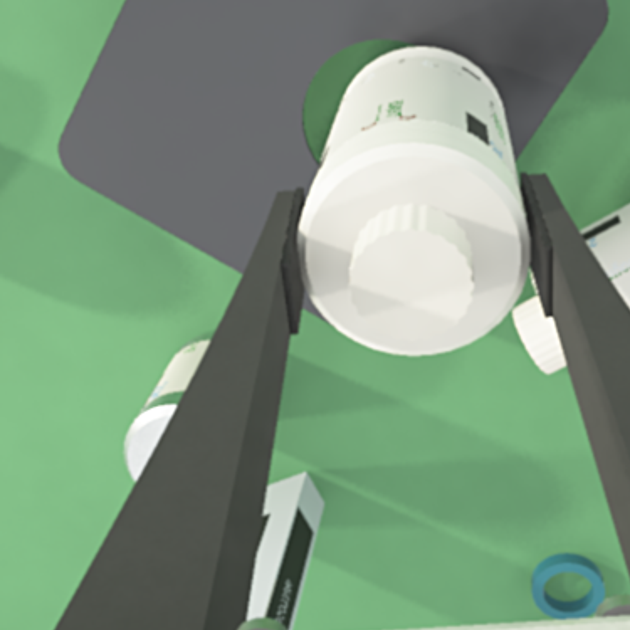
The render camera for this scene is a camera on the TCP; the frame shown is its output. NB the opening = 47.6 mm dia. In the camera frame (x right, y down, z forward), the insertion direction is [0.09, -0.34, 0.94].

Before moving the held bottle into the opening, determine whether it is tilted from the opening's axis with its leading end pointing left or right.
Left

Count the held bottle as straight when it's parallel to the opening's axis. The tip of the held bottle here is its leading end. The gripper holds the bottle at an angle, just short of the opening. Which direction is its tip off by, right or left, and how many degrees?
Left, 3 degrees

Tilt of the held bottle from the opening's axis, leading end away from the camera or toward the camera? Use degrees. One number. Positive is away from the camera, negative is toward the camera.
-1

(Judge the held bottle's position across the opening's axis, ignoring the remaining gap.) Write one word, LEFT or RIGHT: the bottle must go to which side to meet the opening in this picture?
LEFT

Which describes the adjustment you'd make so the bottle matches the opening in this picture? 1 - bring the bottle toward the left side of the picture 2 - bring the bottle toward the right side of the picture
1

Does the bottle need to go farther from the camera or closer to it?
Farther from the camera, by 3 mm.

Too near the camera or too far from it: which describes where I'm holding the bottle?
Too near the camera.

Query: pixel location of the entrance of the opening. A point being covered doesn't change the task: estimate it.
x=384, y=122

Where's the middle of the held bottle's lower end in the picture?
x=421, y=127

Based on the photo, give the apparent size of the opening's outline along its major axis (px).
166 px

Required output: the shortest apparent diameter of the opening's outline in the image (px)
159 px

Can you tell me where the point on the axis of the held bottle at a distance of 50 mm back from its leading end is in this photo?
x=417, y=192

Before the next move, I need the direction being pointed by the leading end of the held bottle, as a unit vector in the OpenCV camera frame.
[0.04, -0.37, 0.93]

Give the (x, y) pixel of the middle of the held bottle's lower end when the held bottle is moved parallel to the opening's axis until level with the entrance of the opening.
x=422, y=122

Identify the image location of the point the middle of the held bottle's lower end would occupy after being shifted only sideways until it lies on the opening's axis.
x=382, y=126
